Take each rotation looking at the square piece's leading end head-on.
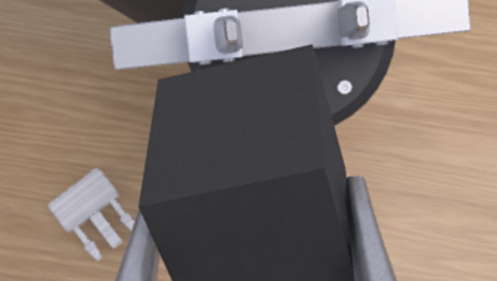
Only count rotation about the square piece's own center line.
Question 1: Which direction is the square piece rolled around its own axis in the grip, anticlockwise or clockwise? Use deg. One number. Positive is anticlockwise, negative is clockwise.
-15

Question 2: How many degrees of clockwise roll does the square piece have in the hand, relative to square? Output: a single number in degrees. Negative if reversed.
15
